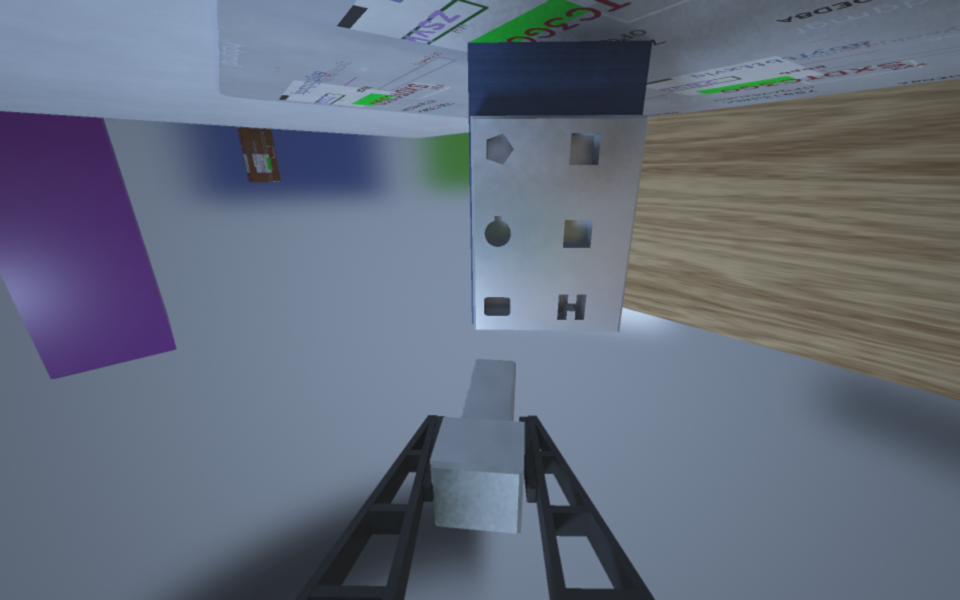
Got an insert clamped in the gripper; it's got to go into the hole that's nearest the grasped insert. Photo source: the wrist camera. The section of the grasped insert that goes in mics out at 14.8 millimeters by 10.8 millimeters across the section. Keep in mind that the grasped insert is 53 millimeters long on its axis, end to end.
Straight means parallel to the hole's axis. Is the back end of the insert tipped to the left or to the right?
left
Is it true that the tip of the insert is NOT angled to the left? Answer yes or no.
yes
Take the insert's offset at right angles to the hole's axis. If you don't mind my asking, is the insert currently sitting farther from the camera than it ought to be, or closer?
closer
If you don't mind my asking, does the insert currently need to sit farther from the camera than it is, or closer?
farther
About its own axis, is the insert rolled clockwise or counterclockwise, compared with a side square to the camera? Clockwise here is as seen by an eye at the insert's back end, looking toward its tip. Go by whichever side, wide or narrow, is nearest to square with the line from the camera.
Counterclockwise
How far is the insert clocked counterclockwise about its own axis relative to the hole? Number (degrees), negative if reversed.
0.0
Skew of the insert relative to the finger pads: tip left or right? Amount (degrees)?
Right, 5.2°
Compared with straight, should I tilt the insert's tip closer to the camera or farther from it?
Farther from the camera.
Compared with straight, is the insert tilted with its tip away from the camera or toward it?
It's tilted with its tip toward the camera.
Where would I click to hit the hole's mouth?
(497, 306)
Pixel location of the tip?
(495, 372)
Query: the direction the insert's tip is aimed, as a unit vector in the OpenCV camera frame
[0.10, -0.39, 0.91]
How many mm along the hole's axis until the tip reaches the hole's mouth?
87 mm
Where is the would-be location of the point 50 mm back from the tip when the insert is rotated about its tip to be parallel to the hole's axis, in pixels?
(492, 483)
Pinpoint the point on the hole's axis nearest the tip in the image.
(495, 389)
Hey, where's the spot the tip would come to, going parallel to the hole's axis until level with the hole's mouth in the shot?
(497, 295)
